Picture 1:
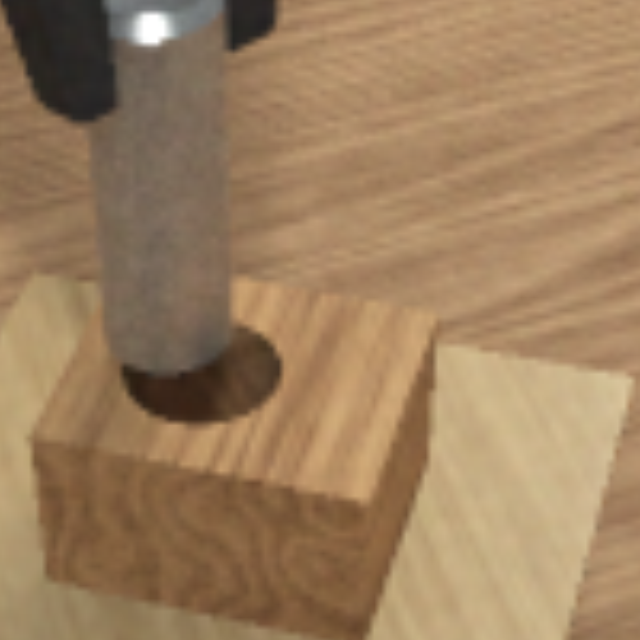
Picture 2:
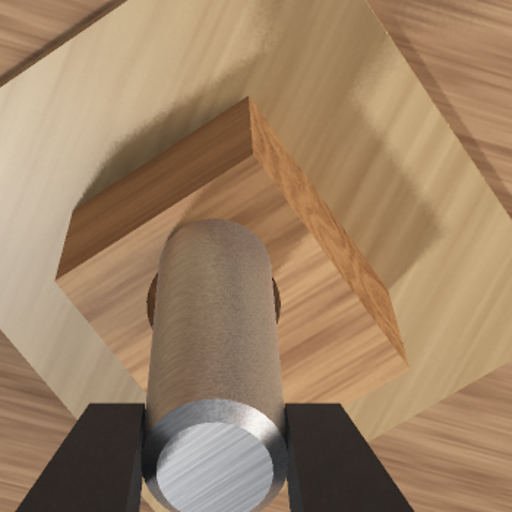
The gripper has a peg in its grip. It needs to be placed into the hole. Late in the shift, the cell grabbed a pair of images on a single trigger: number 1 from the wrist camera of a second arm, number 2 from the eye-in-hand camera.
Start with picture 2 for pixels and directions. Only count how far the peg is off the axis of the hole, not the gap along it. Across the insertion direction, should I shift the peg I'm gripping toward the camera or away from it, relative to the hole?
I should shift it away from the camera.
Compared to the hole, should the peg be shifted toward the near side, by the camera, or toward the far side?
Toward the far side, 7.2 mm.
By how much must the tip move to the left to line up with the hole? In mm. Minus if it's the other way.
0.2
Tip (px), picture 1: (169, 340)
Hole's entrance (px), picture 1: (202, 370)
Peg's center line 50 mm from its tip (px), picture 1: (151, 9)
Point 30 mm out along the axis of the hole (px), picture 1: (194, 182)
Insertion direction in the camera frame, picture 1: [0.05, 0.68, 0.73]
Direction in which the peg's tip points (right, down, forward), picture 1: [0.05, 0.68, 0.73]
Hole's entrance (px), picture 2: (213, 306)
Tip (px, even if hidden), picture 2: (214, 264)
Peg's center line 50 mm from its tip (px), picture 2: (214, 455)
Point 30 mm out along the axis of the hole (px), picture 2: (213, 413)
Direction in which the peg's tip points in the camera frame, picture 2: [0.00, -0.35, 0.93]
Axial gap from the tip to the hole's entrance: 0.1 mm
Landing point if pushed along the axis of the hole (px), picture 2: (214, 264)
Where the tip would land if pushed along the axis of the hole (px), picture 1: (169, 341)
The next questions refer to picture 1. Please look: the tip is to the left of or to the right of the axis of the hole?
Left
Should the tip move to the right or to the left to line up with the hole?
Right
